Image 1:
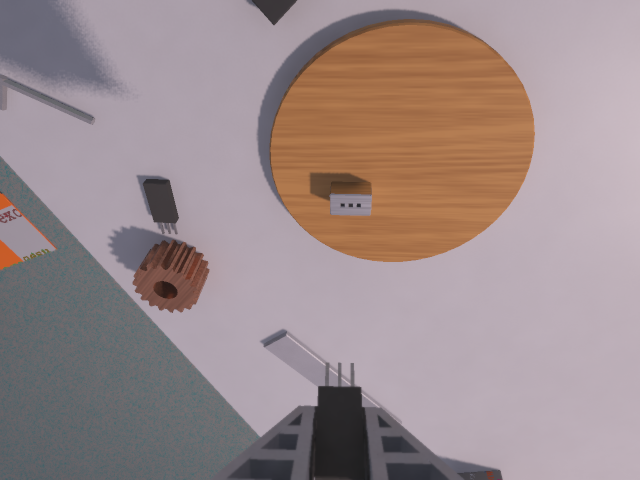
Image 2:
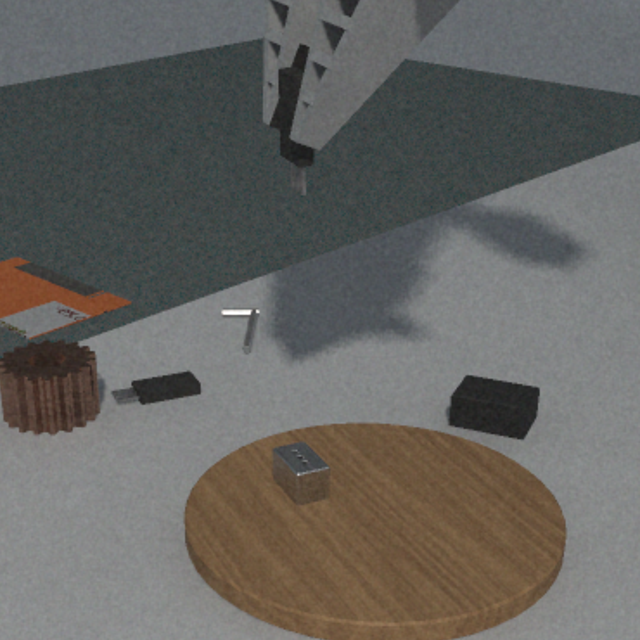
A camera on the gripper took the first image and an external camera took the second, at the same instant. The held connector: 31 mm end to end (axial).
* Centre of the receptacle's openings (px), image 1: (350, 205)
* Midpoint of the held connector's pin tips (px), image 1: (339, 363)
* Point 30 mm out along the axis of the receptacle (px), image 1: (348, 248)
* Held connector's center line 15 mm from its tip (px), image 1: (339, 414)
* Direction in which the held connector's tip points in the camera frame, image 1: [0.04, -0.64, 0.76]
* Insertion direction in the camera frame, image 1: [0.08, -0.61, 0.79]
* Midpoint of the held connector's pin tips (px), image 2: (297, 190)
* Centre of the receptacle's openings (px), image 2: (301, 457)
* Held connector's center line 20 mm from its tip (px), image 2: (296, 116)
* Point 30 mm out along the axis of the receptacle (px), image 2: (301, 365)
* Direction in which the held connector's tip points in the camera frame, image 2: [0.04, 0.86, 0.51]
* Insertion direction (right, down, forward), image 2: [0.02, 0.88, 0.47]
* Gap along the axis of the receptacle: 81.0 mm
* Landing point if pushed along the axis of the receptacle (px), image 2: (295, 455)
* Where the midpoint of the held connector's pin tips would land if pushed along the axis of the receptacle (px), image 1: (347, 207)
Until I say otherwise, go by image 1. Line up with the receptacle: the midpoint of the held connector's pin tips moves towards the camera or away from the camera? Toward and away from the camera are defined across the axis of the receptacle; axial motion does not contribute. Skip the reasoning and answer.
Towards
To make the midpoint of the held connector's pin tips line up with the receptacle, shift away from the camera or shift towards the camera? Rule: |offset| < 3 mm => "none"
none
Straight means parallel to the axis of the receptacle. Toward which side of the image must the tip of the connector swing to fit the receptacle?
Right
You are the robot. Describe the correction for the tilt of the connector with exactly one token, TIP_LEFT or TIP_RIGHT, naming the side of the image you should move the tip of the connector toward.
TIP_RIGHT
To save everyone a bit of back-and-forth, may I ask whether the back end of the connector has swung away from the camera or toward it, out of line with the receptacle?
Away
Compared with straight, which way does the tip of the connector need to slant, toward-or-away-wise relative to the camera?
Away from the camera
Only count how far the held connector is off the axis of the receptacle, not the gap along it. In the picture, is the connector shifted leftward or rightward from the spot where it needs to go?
It's shifted leftward.
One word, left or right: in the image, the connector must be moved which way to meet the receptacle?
right
